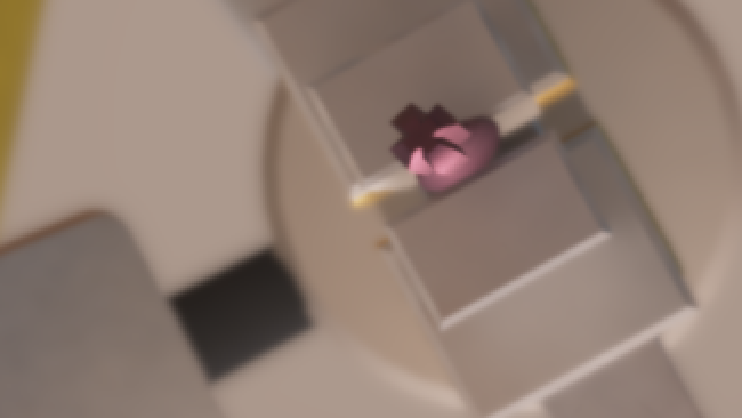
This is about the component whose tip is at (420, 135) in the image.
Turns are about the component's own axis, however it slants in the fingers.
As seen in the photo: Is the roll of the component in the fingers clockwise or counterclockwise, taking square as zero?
Counterclockwise
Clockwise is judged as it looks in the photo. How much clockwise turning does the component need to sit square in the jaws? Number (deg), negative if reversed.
14
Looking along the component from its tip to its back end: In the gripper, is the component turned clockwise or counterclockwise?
Counterclockwise
